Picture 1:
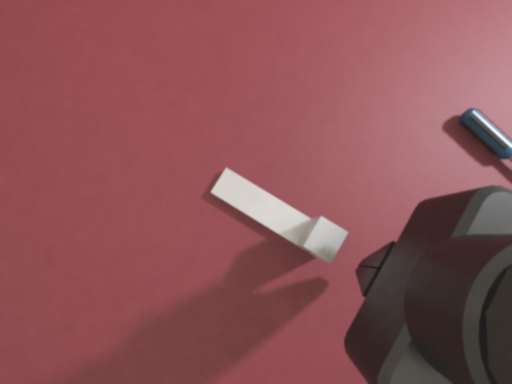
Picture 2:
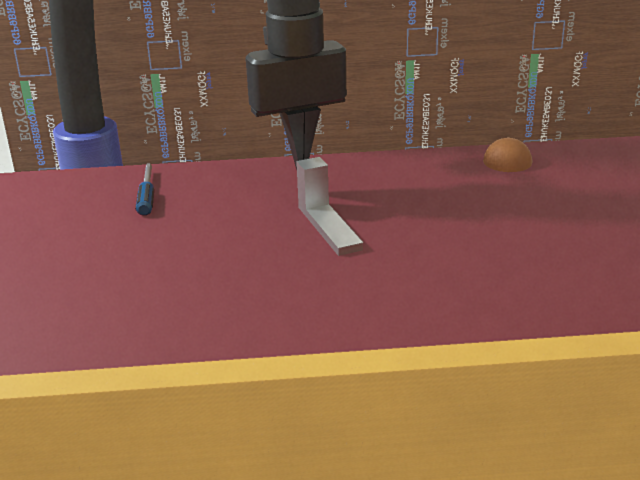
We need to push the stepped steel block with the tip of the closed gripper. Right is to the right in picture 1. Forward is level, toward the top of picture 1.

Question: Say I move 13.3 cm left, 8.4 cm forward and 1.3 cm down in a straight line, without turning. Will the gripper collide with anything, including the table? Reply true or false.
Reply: true
